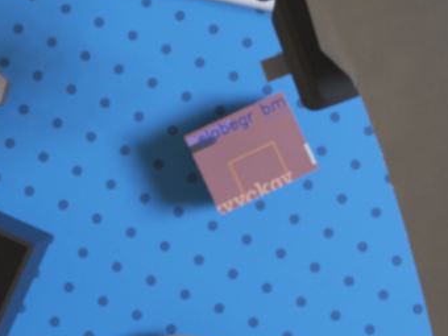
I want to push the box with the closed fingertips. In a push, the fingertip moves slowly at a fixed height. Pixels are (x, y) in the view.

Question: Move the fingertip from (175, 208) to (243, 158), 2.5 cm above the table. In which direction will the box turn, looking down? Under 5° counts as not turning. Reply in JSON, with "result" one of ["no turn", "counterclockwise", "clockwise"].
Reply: {"result": "no turn"}
